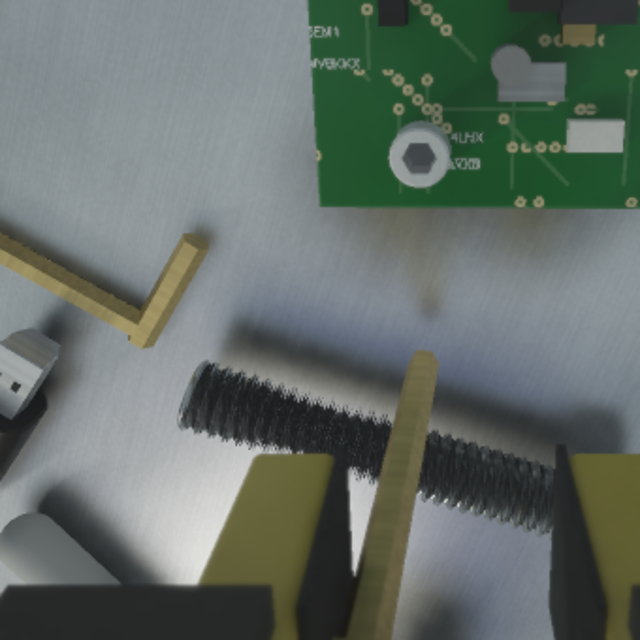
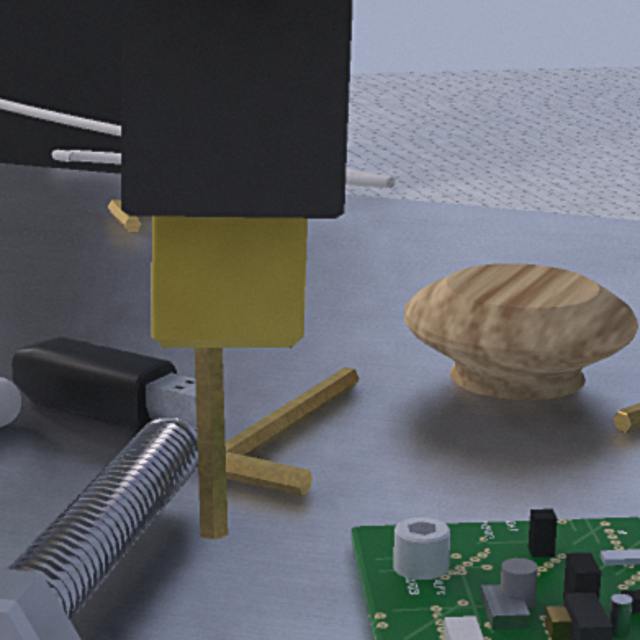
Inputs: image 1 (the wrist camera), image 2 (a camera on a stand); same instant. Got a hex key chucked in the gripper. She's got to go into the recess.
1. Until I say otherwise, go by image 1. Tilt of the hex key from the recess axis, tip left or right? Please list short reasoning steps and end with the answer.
Tip at (424, 361)
30 mm back along its center line: (396, 488)
If it were straight, that would be at (410, 482)
The difference has a component of 11.7 px left
At about 8.46 px/mm, that's 11.7 / 8.46 = 1.4 mm
Its tail end leans asin(1.4 / 30) = 3° that way, so its tip points right
Answer: right

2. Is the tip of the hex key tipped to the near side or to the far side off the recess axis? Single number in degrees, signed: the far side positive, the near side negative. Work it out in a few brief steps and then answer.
If it were straight, the hex key would be seen about 28° from end-on
It's seen about 30° from end-on
Its tail end leans 30 - 28 = 2° to the far side, so its tip points to the near side
Answer: -2

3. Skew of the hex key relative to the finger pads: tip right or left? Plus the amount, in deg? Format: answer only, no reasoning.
4° right

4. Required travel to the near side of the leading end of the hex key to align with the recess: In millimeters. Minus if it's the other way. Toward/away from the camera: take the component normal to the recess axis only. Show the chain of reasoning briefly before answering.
Image 1: tip at (424, 361), recess at (419, 158)
Image 2: tip at (214, 534), recess at (422, 528)
Let g be the gap along the axis, d the offset away from image 1's camera, and s the offset to the right in image 1
s ≈ 5.9 mm
In image 1 it looks 30.3 mm out along the axis: 0.21 g + 0.97 d - 0.13 s = 30.3
In image 2 it looks -2.1 mm out along the axis: 0.91 g + 0.01 d - 0.42 s = -2.1
Solving: g = 0.1 mm, d = 32.0 mm
Answer: 32.0

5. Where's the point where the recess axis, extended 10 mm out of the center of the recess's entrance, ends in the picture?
(414, 173)

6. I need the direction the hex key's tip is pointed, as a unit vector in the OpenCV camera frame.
[0.07, -0.32, 0.94]

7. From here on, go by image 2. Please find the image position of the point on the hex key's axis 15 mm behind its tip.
(211, 442)

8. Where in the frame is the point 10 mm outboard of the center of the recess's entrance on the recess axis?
(425, 469)

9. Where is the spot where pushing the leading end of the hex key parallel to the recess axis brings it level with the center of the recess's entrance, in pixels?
(214, 536)

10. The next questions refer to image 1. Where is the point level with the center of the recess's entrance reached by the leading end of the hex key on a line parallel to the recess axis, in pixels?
(424, 360)

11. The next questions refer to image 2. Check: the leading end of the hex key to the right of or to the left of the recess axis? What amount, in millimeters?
32.4 mm left

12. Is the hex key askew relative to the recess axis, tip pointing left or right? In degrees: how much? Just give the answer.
2° right
